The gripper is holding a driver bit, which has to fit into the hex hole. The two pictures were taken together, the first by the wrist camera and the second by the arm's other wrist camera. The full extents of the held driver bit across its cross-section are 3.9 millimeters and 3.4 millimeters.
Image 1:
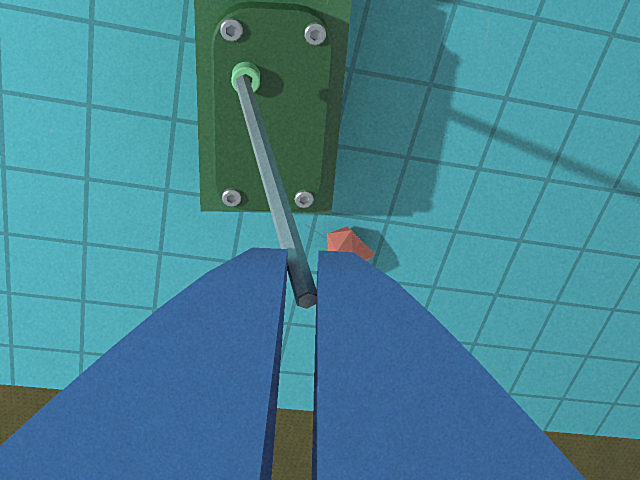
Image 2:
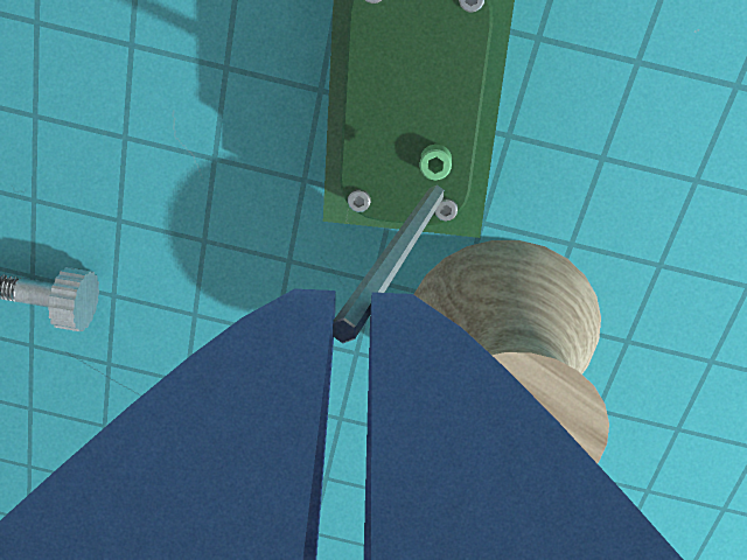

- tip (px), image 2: (436,192)
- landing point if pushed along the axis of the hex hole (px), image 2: (437,179)
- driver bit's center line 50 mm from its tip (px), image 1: (275,193)
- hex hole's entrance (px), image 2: (435,165)
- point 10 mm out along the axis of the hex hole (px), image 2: (434,178)
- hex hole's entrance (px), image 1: (245,81)
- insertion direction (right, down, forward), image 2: [0.10, -0.44, 0.89]
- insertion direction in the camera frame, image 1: [-0.08, -0.55, 0.83]
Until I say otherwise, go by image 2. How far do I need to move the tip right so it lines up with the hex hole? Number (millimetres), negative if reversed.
-1
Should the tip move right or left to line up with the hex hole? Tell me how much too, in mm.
left, 1 mm
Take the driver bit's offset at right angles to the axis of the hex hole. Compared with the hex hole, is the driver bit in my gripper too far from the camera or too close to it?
It's too far from the camera.
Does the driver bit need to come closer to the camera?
Yes.
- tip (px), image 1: (242,81)
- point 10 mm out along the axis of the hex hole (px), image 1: (245,95)
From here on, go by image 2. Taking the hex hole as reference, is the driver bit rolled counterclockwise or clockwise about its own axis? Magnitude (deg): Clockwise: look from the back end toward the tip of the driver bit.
counterclockwise, 1.2 deg
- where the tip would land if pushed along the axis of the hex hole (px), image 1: (242,68)
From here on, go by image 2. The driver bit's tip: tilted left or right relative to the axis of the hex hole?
right
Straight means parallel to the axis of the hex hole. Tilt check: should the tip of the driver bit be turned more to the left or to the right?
left
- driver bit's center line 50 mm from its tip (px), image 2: (390,260)
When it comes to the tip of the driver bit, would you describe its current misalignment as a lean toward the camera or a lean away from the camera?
Away
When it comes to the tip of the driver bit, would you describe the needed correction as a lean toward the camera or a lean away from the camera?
Toward
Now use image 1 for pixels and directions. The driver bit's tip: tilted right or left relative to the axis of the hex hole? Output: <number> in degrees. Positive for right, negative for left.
-8.4
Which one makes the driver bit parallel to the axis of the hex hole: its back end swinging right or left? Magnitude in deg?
left, 8.4 deg
